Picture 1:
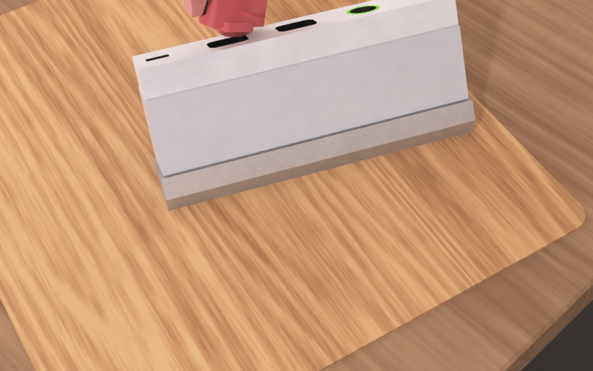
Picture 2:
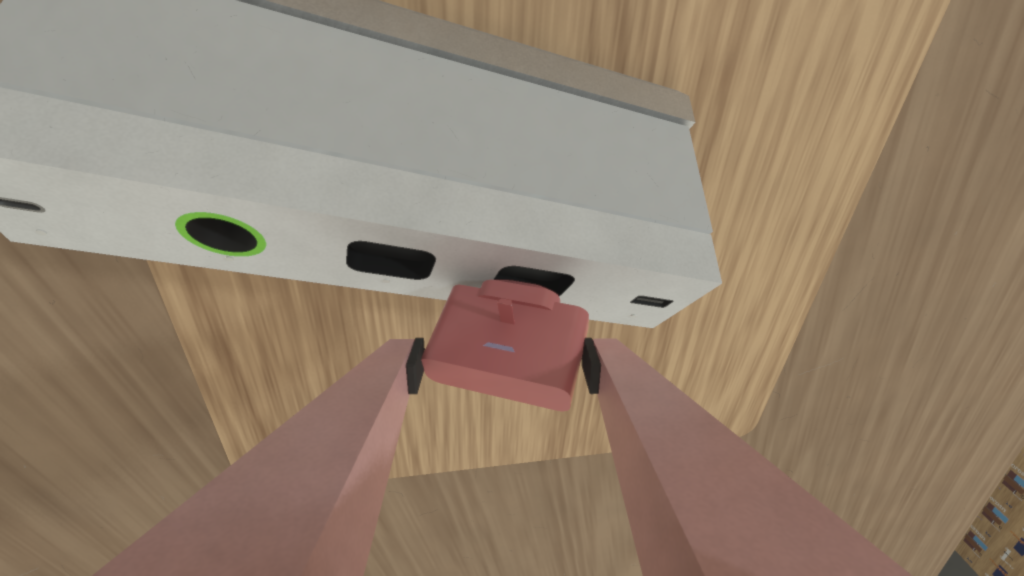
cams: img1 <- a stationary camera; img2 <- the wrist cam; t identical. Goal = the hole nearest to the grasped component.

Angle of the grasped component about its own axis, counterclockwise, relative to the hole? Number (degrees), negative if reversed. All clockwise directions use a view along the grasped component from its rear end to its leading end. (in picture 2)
+25
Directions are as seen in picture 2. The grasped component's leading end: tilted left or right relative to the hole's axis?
right
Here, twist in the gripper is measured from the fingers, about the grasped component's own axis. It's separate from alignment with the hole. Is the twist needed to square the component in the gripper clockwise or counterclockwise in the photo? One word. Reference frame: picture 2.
clockwise
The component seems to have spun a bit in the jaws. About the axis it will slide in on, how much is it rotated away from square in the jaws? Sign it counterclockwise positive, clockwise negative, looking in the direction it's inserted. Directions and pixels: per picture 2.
6°
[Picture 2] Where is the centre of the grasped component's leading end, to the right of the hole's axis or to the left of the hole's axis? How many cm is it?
0.22 cm left
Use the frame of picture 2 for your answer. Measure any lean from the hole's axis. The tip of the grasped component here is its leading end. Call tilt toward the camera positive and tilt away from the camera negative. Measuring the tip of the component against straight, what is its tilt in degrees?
-9°
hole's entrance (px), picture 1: (227, 41)
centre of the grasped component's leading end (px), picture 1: (230, 35)
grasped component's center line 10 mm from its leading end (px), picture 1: (232, 18)
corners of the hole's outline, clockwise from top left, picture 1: (205, 43), (244, 34), (250, 39), (210, 48)
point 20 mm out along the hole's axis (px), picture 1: (220, 7)
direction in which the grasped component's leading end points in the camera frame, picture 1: [-0.14, 0.93, 0.33]
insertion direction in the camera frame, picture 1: [0.18, 0.92, 0.36]
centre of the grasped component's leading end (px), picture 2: (524, 291)
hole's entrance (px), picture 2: (532, 283)
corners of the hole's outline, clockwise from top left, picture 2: (503, 263), (580, 275), (556, 300), (486, 290)
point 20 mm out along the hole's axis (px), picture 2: (533, 346)
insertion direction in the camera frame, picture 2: [-0.01, -0.89, 0.46]
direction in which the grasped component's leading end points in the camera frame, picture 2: [0.28, -0.78, 0.56]
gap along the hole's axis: 0.33 cm
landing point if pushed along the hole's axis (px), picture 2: (524, 281)
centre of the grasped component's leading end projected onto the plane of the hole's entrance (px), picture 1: (231, 40)
